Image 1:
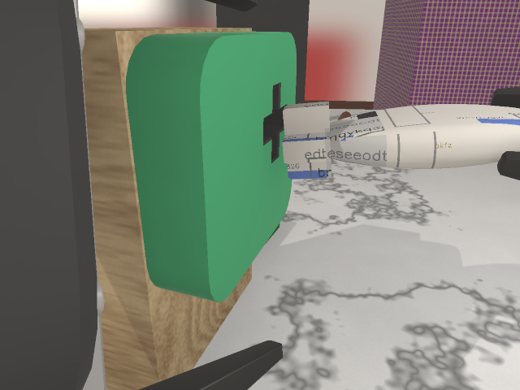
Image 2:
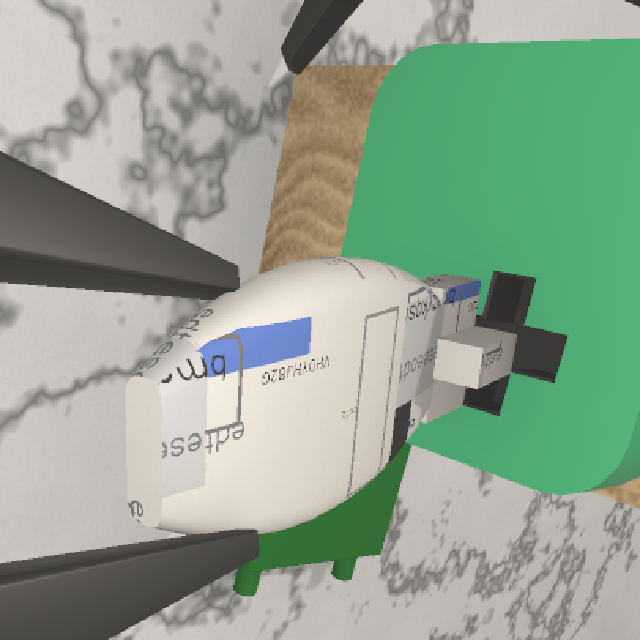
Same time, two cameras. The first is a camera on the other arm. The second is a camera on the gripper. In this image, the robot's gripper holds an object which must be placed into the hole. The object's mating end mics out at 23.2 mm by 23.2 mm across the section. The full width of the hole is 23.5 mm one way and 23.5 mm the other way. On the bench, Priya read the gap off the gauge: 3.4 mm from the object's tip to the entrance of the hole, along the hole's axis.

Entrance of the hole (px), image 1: (276, 123)
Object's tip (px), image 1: (286, 142)
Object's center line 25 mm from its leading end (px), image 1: (365, 137)
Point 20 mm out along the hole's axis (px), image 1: (338, 129)
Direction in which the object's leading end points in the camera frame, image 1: [-0.98, 0.04, 0.18]
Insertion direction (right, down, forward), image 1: [-0.94, -0.14, 0.31]
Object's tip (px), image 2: (455, 340)
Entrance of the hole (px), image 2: (496, 343)
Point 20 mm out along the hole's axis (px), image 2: (435, 338)
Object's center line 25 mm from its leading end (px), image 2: (382, 366)
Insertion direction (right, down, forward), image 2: [0.72, -0.05, 0.70]
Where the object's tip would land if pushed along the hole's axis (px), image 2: (465, 341)
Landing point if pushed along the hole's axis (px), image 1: (276, 141)

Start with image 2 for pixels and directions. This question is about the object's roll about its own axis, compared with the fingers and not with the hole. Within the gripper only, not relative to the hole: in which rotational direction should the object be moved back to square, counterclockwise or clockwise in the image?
Counterclockwise

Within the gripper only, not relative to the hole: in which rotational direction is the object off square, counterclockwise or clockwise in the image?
Clockwise

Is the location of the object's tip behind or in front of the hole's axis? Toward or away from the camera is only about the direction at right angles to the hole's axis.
Behind

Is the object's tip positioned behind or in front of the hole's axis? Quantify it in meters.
0.006 m behind

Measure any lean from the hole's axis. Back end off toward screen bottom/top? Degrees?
Toward screen bottom, 12°

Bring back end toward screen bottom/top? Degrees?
Toward screen top, 12°

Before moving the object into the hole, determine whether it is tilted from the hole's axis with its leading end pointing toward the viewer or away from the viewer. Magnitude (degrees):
5° away

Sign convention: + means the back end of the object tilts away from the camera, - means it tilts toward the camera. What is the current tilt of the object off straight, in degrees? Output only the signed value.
-5
